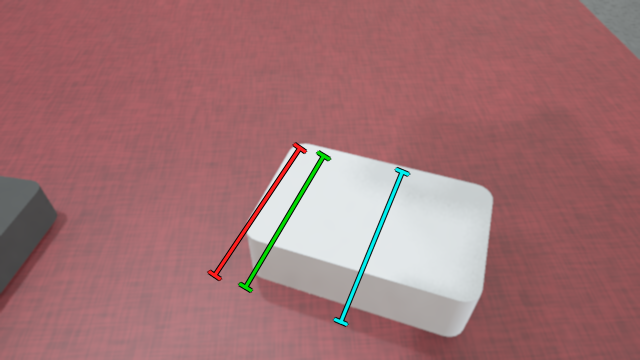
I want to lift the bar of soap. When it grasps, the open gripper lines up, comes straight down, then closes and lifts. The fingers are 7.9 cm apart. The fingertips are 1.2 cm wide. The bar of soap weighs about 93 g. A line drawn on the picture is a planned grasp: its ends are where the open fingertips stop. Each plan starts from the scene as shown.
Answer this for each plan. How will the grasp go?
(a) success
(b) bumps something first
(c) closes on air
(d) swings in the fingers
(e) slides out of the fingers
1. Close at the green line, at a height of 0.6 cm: a
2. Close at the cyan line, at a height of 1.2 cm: a
